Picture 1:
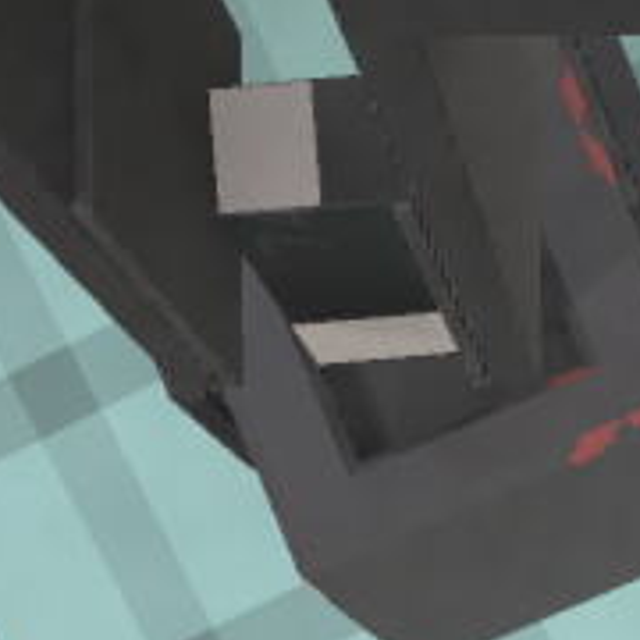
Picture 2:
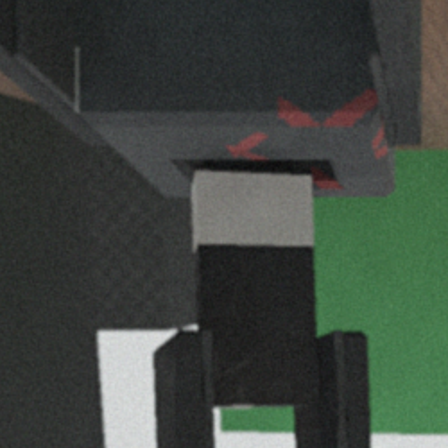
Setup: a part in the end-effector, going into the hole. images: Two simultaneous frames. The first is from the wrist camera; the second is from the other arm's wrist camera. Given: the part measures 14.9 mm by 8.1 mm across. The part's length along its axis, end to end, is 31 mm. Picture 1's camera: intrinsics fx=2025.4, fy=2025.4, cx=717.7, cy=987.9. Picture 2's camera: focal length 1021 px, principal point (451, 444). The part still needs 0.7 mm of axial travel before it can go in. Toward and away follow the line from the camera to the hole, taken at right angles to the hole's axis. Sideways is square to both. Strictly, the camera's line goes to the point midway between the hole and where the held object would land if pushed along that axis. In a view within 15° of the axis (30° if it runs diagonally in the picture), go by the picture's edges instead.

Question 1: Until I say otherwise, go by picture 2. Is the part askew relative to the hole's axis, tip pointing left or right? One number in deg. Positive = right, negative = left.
-2
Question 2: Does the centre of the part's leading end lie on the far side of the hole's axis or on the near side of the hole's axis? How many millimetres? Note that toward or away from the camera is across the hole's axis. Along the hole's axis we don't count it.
near side, 2.5 mm
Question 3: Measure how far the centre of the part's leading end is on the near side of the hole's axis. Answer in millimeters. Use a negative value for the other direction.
2.5
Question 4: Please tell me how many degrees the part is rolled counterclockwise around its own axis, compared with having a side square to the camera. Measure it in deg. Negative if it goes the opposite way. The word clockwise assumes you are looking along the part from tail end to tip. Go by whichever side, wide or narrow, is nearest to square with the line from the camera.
-7
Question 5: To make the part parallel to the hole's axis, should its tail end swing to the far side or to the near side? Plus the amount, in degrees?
near side, 1°
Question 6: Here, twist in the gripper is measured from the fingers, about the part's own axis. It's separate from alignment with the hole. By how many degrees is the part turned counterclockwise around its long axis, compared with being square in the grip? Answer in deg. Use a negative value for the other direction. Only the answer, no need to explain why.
5
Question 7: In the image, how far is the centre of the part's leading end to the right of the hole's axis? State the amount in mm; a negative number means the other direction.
-1.4
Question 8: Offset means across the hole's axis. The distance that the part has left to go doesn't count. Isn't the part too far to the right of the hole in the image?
No
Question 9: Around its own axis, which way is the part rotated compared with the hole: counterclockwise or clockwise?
clockwise
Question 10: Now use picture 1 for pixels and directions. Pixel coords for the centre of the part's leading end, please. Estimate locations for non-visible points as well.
(412, 306)
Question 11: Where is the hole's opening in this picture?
(438, 336)
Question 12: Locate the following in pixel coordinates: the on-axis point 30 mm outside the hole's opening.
(346, 181)
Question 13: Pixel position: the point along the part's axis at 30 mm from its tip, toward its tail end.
(332, 147)
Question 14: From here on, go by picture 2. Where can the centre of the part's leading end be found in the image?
(250, 174)
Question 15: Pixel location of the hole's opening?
(261, 175)
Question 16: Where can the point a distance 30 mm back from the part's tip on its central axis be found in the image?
(258, 399)
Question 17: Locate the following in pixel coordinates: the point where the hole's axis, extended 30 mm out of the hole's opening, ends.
(260, 395)
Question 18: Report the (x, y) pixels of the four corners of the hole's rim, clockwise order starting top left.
(178, 161), (326, 161), (337, 187), (201, 187)
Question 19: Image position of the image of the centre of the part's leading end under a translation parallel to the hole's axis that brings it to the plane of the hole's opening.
(250, 169)
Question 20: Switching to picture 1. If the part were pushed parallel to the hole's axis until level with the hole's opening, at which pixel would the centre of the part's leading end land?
(414, 309)
